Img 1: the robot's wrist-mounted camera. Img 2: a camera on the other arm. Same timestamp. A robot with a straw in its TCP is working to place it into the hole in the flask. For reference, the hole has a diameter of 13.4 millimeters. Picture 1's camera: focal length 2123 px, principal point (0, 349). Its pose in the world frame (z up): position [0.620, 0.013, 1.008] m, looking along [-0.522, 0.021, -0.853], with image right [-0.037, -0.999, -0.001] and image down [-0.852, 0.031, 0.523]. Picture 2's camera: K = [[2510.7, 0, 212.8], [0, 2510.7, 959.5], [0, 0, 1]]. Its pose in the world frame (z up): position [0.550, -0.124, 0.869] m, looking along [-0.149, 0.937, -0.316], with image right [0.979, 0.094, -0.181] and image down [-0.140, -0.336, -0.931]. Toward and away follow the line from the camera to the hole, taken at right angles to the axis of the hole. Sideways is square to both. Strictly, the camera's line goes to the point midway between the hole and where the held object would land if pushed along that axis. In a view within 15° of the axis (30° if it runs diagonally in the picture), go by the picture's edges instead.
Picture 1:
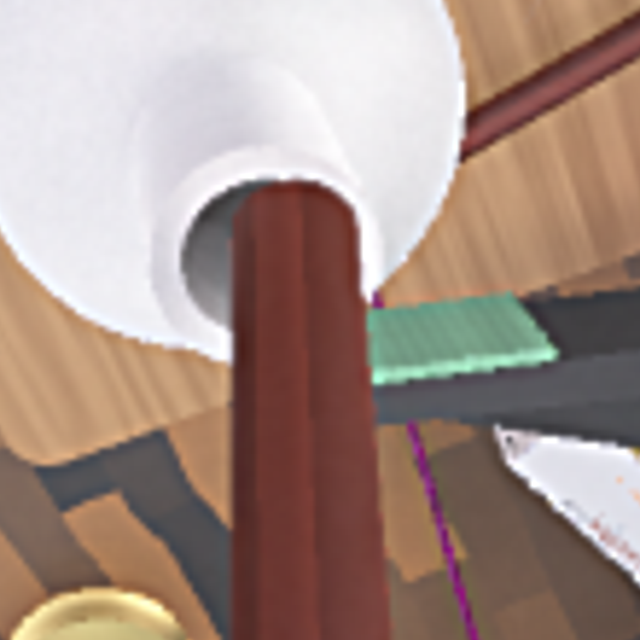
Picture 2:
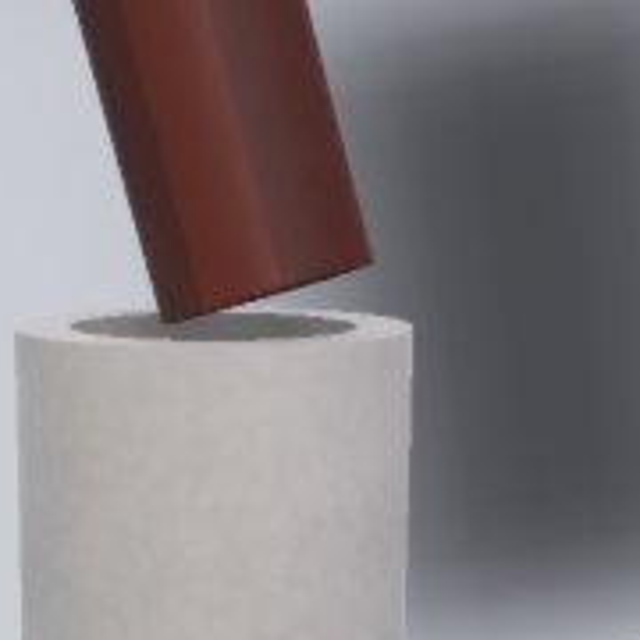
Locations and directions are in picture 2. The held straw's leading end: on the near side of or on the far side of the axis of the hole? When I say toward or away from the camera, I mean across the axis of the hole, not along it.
near side

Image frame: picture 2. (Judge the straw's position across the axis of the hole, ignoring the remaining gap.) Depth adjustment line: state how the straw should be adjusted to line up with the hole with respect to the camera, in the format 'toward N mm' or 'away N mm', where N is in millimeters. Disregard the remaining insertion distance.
away 2.4 mm

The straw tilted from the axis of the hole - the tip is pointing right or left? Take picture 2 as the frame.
right

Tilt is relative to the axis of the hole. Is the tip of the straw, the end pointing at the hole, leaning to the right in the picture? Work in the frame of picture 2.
Yes

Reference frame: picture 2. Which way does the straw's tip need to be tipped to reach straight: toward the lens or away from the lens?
Away from the lens, by 7°.

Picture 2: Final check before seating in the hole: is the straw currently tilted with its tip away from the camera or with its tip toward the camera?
It is tilted with its tip 7° toward the camera.
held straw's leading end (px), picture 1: (295, 232)
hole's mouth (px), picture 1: (264, 258)
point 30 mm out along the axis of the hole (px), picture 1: (313, 402)
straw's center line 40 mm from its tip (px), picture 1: (308, 587)
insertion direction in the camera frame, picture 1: [0.01, -0.36, 0.93]
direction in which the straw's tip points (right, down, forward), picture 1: [0.09, -0.61, 0.79]
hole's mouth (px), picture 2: (213, 325)
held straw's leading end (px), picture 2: (268, 294)
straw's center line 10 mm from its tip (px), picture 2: (208, 71)
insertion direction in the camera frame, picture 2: [0.00, 0.94, 0.34]
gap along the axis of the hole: 1.6 mm
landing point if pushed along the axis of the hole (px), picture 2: (267, 331)
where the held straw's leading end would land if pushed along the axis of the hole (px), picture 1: (292, 225)

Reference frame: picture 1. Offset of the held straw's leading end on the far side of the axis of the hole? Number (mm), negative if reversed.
-1.8

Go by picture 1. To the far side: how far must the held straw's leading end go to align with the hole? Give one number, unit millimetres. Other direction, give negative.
1.8

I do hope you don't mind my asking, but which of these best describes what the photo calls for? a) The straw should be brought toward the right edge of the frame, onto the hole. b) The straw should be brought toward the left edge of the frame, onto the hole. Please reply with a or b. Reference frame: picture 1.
b

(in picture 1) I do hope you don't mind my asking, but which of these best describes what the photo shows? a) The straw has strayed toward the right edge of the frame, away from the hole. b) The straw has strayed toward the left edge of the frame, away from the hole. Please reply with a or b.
a
